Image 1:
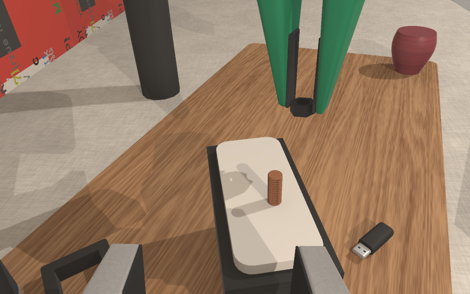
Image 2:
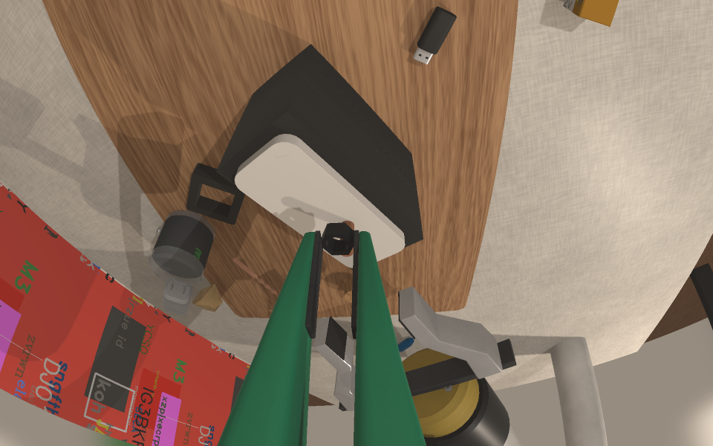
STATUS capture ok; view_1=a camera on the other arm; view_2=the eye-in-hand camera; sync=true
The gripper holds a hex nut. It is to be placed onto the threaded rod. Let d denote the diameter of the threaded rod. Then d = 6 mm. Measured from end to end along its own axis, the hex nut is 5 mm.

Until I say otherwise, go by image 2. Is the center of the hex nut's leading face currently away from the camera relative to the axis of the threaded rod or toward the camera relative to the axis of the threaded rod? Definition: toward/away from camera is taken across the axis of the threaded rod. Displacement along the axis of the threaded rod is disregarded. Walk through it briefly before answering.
Image 2: leading end at (339,232), threaded rod at (346,252)
Image 1: leading end at (302,112), threaded rod at (275,174)
Let g be the gap along the axis, d the offset away from image 2's camera, and s the offset to the right in image 2
s ≈ -2.8 mm
In image 2 it looks -6.2 mm out along the axis: 0.81 g + 0.59 d + 0.01 s = -6.2
In image 1 it looks 27.2 mm out along the axis: 0.77 g - 0.56 d - 0.3 s = 27.2
Solving: g = 13.3 mm, d = -28.8 mm
=> toward

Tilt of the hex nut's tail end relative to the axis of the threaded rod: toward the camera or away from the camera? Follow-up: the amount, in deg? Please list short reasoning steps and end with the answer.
Leading end at (339,232)
10 mm back along its center line: (334,257)
If it were straight, that would be at (337,258)
The difference has a component of 1.0 px toward the camera
At about 1.94 px/mm, that's 1.0 / 1.94 = 0.5 mm
Its tail end leans asin(0.5 / 10) = 3° that way, so its leading end points away from the camera
=> toward, 3°

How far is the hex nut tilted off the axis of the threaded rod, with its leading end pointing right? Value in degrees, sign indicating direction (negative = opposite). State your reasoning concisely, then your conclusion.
Leading end at (339,232)
10 mm back along its center line: (334,257)
If it were straight, that would be at (337,258)
The difference has a component of 3.2 px left
At about 3.36 px/mm, that's 3.2 / 3.36 = 1.0 mm
Its tail end leans asin(1.0 / 10) = 6° that way, so its leading end points right
=> 6
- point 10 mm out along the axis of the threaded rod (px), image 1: (275,154)
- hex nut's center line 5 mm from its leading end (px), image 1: (302,102)
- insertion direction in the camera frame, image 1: [0.04, 0.82, 0.58]
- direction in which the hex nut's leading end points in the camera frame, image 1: [0.09, 0.87, 0.49]
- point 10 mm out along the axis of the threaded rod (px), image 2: (345,273)
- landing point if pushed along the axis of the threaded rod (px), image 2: (341,202)
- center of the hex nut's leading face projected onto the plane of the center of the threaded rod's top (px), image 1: (300,138)

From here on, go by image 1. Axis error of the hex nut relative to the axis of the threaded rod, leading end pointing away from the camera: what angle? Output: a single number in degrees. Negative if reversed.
-5

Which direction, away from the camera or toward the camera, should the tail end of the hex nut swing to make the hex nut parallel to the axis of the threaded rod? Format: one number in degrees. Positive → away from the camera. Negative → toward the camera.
-5
